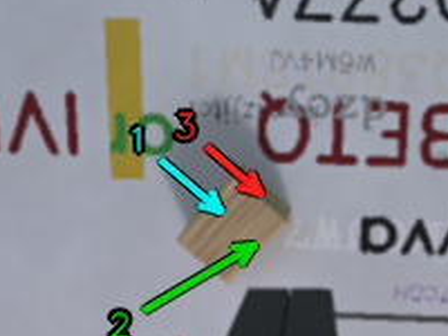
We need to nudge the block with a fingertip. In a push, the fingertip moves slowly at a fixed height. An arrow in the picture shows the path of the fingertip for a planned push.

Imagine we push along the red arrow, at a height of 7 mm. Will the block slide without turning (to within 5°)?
No
